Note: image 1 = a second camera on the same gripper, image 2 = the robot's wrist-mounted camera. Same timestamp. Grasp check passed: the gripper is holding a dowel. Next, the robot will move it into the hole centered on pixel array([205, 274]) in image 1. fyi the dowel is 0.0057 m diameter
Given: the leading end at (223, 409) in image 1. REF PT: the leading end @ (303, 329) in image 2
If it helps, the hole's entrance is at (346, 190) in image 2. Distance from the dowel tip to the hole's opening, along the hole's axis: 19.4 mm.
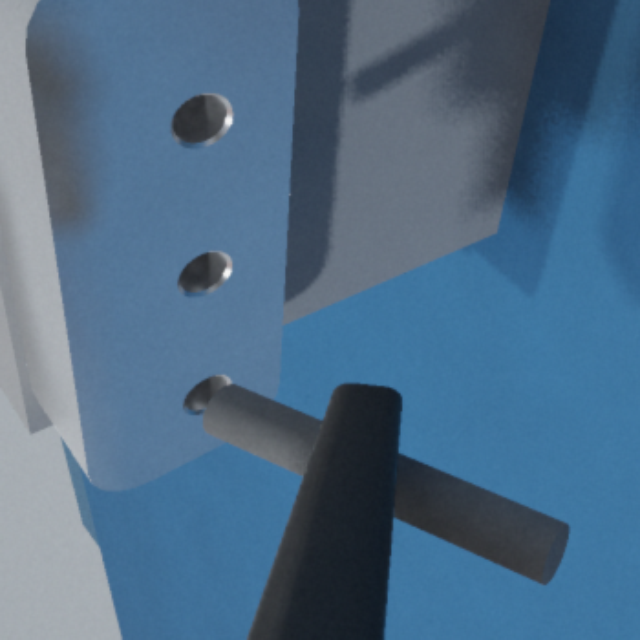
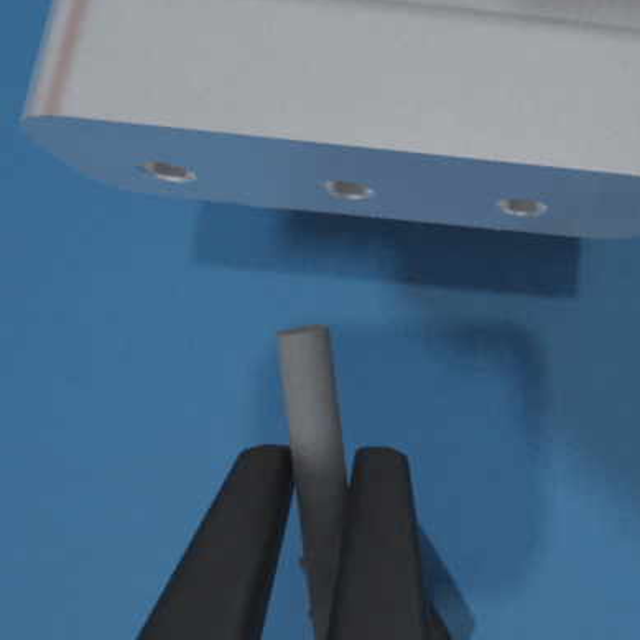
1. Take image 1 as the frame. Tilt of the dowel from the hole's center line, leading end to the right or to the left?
left
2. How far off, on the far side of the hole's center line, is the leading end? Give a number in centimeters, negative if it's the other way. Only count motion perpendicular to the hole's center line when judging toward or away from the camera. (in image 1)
-0.24
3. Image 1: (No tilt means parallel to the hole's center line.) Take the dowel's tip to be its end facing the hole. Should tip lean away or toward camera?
toward
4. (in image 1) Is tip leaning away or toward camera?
away
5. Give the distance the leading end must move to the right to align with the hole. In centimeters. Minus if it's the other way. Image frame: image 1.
0.79
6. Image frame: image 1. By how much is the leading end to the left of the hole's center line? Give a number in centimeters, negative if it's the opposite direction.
0.79
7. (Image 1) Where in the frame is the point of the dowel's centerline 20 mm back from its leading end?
(374, 475)
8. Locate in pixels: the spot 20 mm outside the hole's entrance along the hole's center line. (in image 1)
(294, 373)
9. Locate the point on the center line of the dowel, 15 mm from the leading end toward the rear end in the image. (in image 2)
(318, 459)
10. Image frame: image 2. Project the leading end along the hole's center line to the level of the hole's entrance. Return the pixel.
(327, 167)
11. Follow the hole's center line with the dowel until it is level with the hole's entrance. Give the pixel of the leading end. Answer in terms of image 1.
(139, 305)
